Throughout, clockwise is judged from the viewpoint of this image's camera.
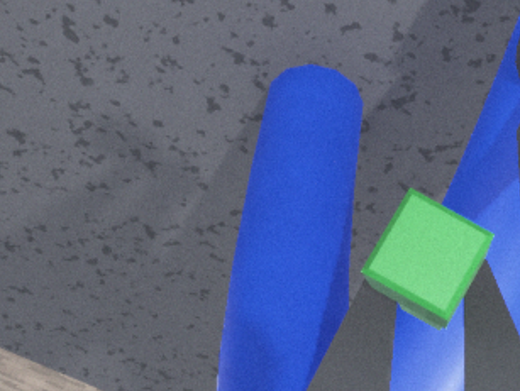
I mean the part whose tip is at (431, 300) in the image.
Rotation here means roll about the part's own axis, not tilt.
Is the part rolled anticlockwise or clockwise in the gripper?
clockwise
